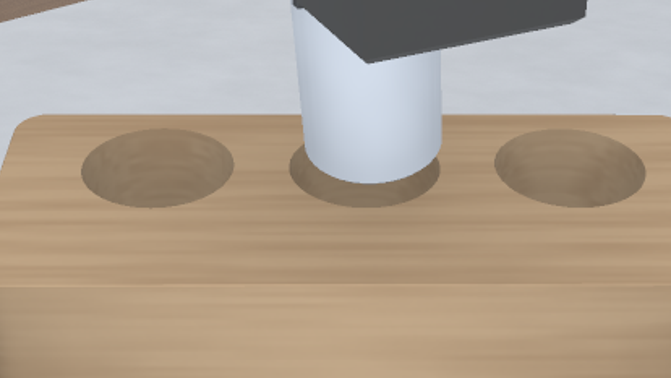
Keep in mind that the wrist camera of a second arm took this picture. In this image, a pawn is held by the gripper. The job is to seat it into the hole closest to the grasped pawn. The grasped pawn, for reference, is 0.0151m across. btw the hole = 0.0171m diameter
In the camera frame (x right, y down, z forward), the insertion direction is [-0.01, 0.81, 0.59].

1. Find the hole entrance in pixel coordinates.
[364, 166]
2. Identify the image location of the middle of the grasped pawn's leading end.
[373, 142]
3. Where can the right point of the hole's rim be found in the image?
[440, 168]
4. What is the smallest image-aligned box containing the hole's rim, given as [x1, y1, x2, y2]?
[289, 128, 440, 207]
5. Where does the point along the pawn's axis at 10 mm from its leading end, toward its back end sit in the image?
[368, 67]
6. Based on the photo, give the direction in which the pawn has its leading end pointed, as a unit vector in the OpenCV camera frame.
[0.05, 0.72, 0.69]
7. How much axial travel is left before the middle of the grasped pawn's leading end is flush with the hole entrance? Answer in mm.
4 mm
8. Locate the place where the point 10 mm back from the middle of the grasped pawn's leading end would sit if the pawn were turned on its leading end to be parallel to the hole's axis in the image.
[375, 61]
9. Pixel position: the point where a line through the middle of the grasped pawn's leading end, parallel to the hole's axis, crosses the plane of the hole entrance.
[372, 176]
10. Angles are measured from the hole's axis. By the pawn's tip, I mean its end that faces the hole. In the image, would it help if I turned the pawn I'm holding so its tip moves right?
No
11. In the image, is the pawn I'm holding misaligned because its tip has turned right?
Yes
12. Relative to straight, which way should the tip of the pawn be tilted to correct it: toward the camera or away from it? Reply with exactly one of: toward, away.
toward
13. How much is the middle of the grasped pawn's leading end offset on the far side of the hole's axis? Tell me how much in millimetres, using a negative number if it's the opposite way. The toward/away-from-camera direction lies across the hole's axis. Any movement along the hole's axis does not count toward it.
-2
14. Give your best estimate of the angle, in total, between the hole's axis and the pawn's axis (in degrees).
8
